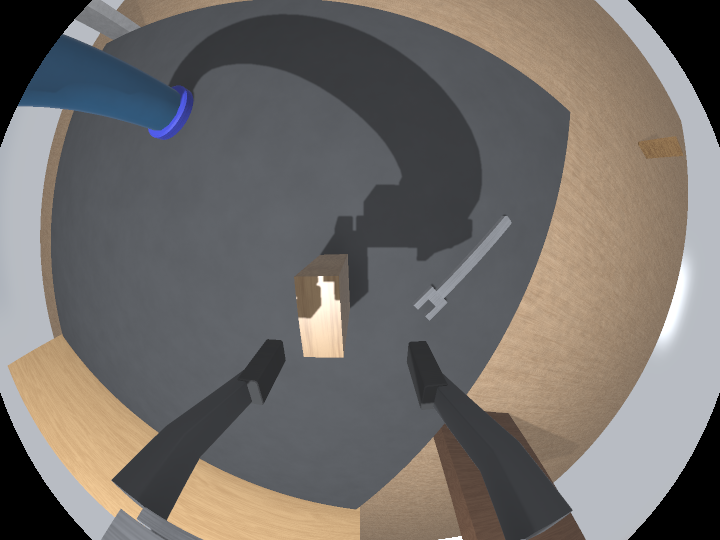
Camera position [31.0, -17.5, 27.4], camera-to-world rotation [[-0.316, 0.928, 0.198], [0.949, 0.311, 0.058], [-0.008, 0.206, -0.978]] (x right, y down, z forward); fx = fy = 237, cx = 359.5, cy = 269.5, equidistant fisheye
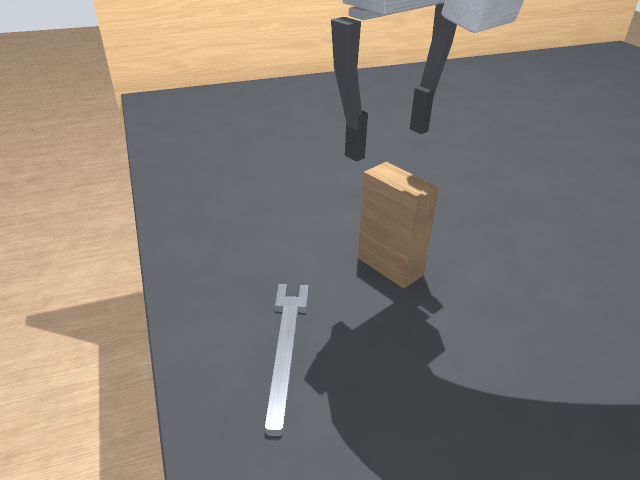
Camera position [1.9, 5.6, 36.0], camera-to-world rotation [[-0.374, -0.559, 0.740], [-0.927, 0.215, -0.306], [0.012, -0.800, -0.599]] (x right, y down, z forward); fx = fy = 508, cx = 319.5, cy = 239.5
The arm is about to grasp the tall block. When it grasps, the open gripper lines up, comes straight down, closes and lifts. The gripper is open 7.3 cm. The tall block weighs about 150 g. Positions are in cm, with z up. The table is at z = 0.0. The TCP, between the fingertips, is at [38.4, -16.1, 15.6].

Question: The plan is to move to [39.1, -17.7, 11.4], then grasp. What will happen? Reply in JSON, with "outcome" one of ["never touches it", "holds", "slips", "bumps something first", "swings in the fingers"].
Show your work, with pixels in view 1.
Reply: Open fingertips: [278, 323] and [373, 325]
Their height above the table: 11.4 cm
Way in: clear.
Between the pads: nothing. They close 0.3 cm short of it.
Answer: {"outcome": "never touches it"}
